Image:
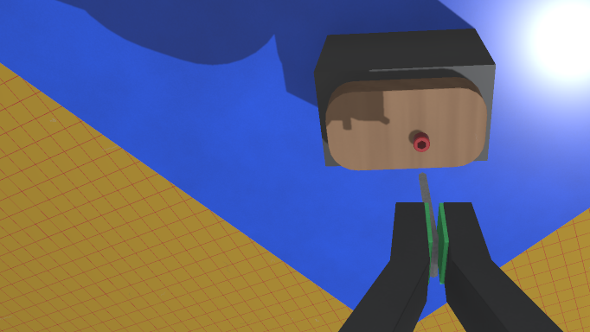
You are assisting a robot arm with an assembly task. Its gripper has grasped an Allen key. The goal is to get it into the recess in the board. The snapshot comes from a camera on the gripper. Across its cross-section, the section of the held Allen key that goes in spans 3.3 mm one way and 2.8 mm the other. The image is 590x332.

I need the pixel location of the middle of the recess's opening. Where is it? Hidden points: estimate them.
(421, 144)

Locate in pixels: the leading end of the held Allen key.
(422, 175)

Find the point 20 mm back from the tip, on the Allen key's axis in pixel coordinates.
(427, 204)

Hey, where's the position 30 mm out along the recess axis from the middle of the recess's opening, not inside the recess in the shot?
(426, 180)

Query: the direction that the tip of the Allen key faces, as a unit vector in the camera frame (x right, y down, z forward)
[-0.02, -0.58, 0.81]

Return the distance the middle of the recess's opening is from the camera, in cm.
21.2 cm

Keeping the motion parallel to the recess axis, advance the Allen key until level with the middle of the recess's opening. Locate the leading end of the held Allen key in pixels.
(418, 144)

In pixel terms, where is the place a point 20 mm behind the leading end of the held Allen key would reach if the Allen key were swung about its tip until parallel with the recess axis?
(425, 204)

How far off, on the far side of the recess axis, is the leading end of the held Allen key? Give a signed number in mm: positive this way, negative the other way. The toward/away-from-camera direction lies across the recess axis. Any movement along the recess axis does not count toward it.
-0.4

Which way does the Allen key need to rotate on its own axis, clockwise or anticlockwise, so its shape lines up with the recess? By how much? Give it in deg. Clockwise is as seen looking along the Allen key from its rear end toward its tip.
Hard to tell from this view: somewhere between 22° clockwise and 12° anticlockwise. A closer look or another angle would help.

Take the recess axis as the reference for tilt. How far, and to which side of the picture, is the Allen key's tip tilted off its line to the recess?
2° to the left

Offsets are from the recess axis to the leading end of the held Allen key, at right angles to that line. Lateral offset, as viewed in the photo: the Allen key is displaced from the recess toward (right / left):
Left

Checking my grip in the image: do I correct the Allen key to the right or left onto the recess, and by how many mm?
Right, 1.3 mm
